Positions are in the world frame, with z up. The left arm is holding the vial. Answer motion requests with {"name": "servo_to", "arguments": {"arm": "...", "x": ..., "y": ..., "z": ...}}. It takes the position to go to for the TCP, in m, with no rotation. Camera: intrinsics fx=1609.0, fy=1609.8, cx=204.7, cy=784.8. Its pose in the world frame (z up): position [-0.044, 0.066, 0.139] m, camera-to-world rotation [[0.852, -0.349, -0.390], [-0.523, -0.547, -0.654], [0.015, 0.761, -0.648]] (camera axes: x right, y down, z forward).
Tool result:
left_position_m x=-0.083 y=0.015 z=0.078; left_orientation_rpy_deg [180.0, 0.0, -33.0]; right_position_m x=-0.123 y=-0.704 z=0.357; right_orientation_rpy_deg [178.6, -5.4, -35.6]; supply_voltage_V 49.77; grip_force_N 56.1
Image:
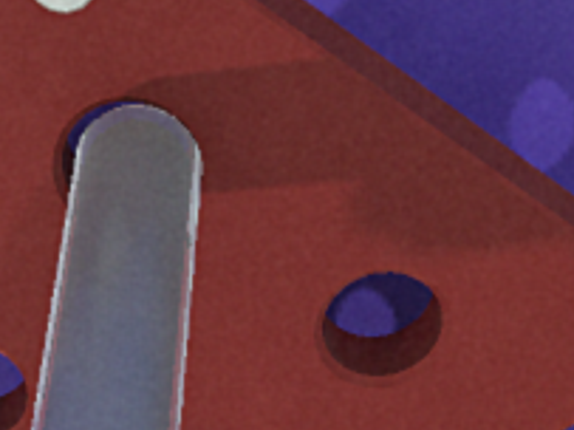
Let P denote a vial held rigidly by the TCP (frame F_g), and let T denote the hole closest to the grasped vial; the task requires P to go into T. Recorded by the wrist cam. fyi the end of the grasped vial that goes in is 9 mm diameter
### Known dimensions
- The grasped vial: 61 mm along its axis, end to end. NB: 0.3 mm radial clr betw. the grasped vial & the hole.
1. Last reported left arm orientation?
[180.0, 0.0, -33.0]
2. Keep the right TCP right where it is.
{"name": "servo_to", "arguments": {"arm": "right", "x": -0.123, "y": -0.704, "z": 0.357}}
